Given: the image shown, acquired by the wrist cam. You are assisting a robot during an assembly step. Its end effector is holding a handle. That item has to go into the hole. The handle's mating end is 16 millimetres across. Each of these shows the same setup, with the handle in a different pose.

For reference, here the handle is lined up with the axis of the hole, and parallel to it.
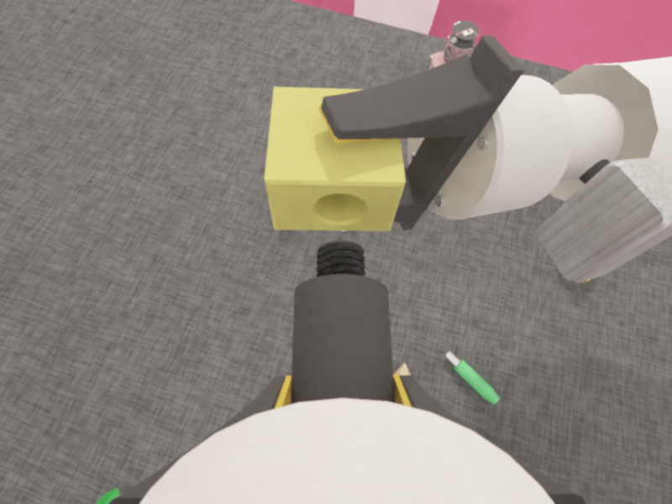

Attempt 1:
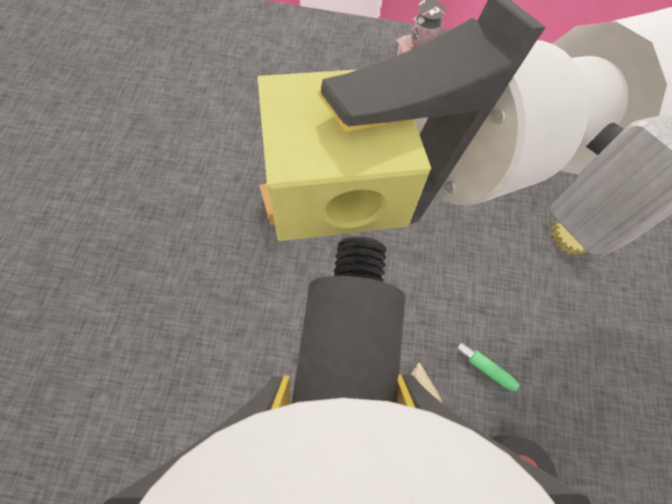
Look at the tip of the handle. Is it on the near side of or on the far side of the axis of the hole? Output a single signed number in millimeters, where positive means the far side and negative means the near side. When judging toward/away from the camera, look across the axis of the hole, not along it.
10
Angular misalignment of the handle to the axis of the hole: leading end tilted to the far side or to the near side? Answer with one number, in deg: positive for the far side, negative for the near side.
-4
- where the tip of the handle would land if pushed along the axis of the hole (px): (357, 226)
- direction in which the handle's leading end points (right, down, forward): [0.13, -0.92, 0.36]
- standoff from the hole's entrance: 7 mm

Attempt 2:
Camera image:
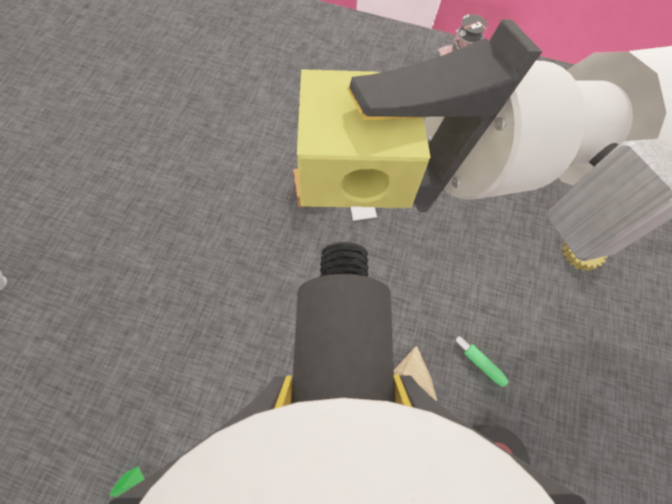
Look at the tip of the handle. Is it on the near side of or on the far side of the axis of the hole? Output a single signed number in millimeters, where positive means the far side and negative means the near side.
-1
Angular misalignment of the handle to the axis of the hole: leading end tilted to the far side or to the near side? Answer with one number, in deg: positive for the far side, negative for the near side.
2
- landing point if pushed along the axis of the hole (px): (343, 186)
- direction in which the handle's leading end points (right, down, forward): [0.02, -0.87, 0.49]
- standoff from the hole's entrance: 28 mm

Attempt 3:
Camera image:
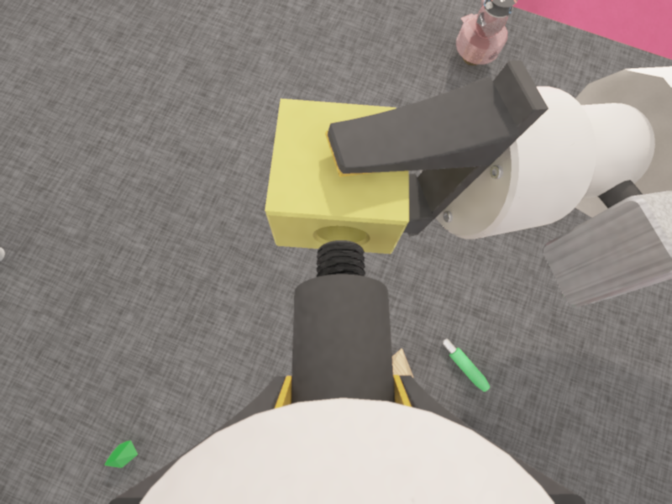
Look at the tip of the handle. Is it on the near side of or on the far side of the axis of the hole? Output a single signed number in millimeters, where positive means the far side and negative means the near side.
-4
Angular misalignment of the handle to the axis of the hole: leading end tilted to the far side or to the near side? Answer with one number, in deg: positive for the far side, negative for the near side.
9
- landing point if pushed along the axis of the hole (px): (341, 232)
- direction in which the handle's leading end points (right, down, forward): [-0.01, -0.88, 0.47]
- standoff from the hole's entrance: 7 mm

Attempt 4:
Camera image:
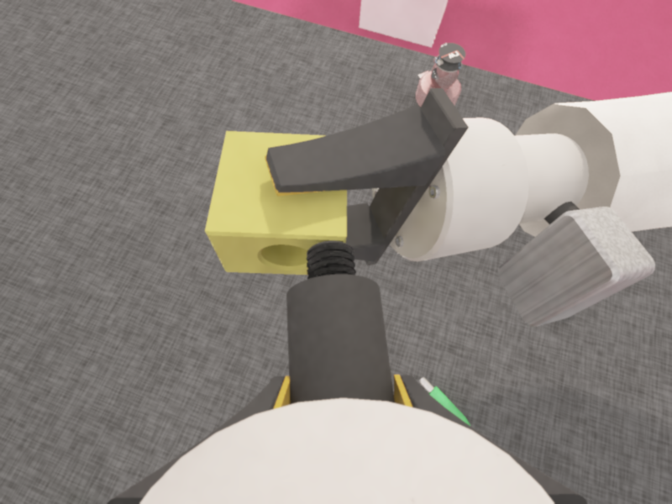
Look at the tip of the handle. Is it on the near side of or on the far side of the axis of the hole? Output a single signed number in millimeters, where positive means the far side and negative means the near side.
-9
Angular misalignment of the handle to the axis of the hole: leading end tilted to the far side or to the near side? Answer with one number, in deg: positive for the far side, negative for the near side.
1
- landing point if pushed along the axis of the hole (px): (329, 248)
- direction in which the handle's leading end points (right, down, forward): [-0.08, -0.88, 0.48]
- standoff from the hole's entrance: 1 mm

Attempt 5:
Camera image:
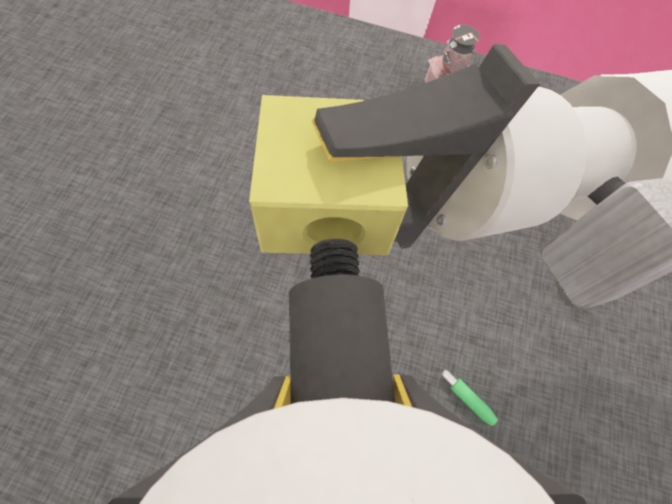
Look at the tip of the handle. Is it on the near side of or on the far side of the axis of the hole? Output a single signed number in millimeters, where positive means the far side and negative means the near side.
6
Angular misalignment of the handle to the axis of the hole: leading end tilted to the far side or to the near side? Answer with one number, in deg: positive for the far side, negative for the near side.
-2
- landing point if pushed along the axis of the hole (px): (333, 243)
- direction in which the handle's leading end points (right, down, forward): [-0.05, -0.90, 0.44]
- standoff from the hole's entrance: 2 mm

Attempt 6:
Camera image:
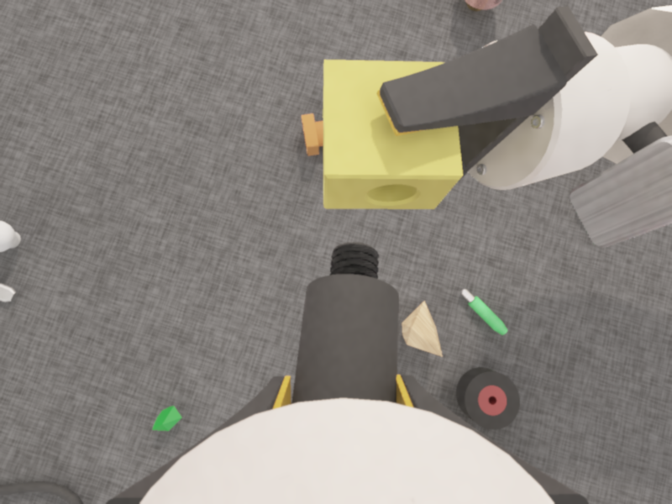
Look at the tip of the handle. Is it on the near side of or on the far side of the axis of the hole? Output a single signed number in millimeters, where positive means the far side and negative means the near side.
-6
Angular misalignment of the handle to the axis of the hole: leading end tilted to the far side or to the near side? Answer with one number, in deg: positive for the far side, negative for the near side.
17
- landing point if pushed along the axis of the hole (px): (353, 191)
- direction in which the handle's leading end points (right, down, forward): [0.09, -0.86, 0.50]
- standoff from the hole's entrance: 22 mm

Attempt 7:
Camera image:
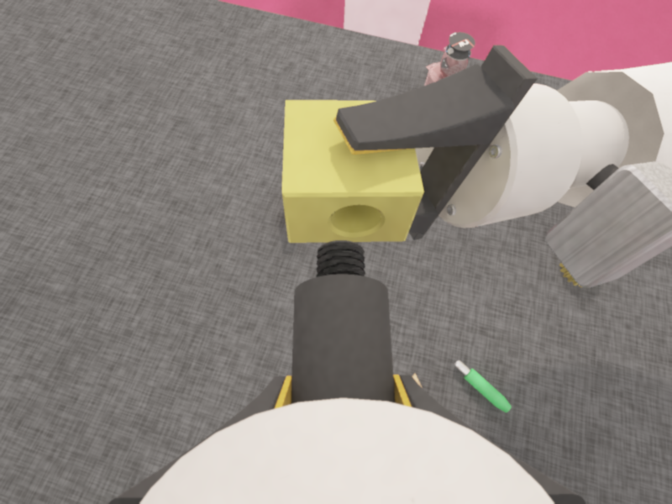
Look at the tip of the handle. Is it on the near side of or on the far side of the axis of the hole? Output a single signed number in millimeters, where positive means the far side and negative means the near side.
-1
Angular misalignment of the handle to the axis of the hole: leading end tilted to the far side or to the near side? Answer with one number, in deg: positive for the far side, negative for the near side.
-1
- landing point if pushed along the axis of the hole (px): (338, 221)
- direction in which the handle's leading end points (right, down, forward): [-0.01, -0.88, 0.47]
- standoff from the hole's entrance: 12 mm
